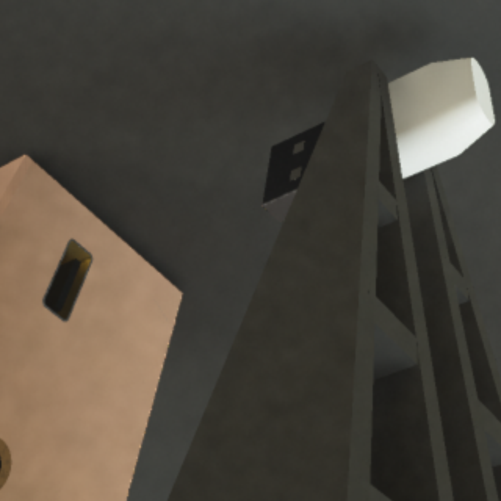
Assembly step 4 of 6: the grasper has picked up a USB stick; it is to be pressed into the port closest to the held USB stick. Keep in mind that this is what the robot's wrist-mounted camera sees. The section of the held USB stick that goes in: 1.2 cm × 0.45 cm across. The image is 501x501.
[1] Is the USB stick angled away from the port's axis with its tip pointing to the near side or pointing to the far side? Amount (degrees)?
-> 0°
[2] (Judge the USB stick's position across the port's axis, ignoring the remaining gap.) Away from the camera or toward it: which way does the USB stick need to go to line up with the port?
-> away
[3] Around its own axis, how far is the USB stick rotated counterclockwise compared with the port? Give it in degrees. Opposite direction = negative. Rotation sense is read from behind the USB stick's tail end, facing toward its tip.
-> 2
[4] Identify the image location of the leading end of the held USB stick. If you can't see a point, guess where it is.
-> (274, 183)
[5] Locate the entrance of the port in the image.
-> (68, 279)
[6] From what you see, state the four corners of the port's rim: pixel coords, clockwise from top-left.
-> (71, 239), (92, 257), (66, 321), (42, 303)
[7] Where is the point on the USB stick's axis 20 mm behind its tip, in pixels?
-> (388, 132)
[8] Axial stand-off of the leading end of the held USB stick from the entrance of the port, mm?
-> 43.1 mm
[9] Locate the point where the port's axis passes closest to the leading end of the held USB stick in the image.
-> (280, 183)
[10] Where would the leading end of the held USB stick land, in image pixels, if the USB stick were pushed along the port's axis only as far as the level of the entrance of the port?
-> (61, 280)
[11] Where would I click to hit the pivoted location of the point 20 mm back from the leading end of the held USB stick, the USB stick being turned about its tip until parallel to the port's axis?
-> (388, 132)
